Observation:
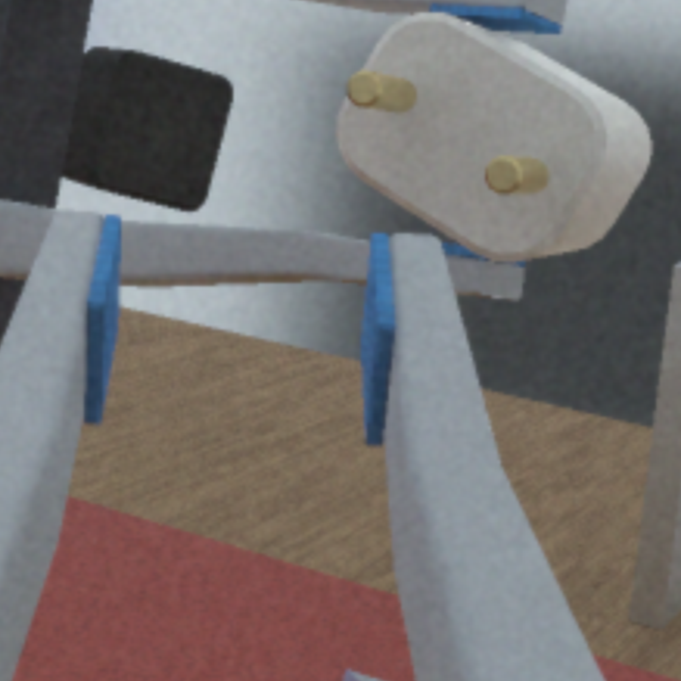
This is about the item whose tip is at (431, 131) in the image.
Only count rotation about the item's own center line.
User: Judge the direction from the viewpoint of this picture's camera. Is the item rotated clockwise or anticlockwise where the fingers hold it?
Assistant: clockwise
